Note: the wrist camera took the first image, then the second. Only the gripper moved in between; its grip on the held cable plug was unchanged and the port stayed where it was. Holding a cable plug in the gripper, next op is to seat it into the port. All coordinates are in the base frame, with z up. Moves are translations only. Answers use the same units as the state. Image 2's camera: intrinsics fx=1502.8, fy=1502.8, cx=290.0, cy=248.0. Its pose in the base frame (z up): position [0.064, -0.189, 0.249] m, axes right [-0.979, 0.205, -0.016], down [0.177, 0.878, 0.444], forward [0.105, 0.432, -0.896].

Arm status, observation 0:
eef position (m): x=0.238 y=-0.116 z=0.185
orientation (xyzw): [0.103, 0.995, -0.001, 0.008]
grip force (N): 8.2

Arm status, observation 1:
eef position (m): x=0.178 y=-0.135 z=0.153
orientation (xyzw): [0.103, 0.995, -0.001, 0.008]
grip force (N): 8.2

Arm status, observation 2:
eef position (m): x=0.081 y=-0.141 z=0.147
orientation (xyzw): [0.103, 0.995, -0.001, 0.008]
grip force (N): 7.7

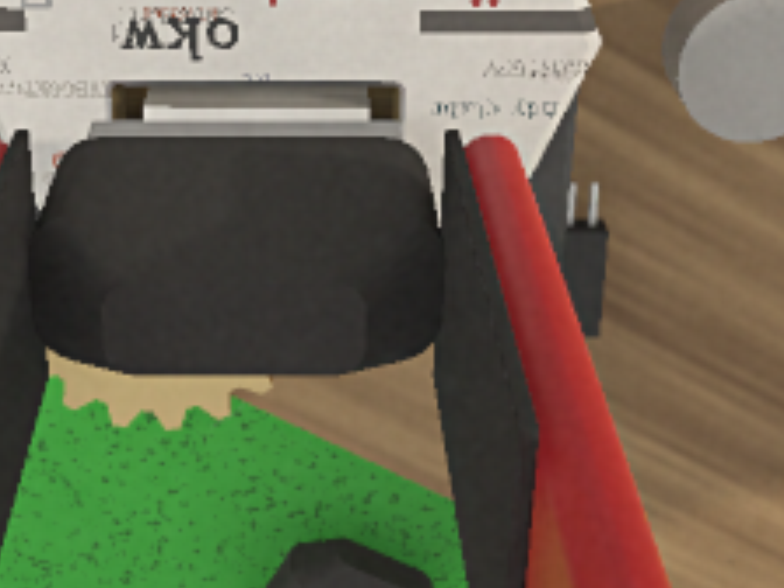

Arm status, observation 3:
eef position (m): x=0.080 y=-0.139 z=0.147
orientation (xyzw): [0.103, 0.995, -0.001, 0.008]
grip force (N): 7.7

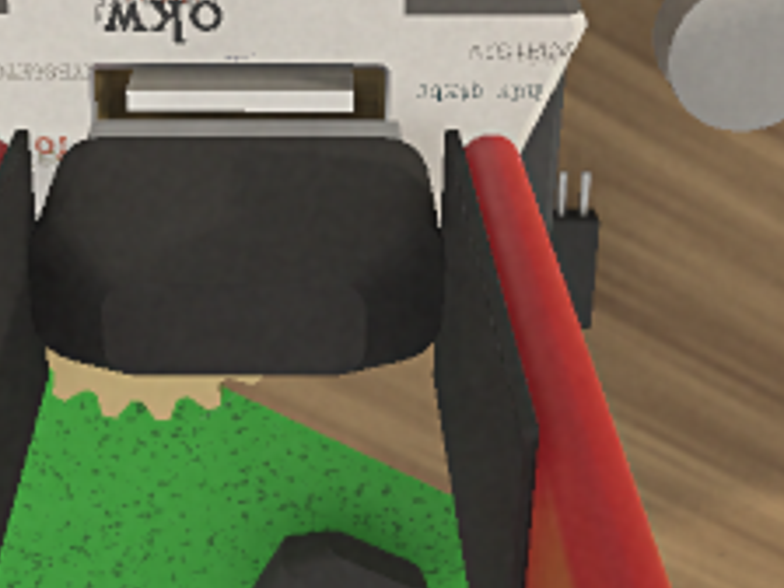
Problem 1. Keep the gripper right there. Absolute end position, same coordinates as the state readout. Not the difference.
x=0.080 y=-0.139 z=0.147
